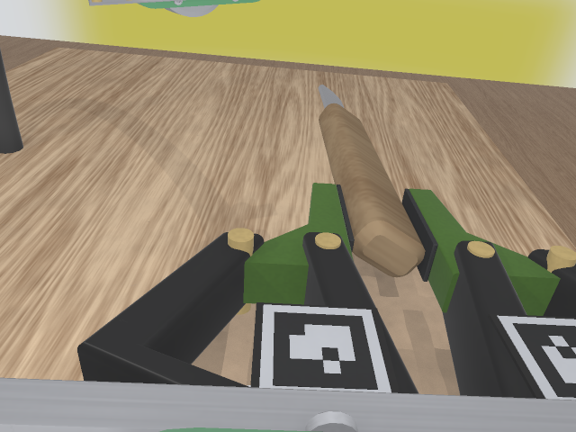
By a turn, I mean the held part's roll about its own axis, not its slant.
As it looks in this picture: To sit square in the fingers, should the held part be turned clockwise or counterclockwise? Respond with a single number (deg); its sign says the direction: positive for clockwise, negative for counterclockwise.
-31

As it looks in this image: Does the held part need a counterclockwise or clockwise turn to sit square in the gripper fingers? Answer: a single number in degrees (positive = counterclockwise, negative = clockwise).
31

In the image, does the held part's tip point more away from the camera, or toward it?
away
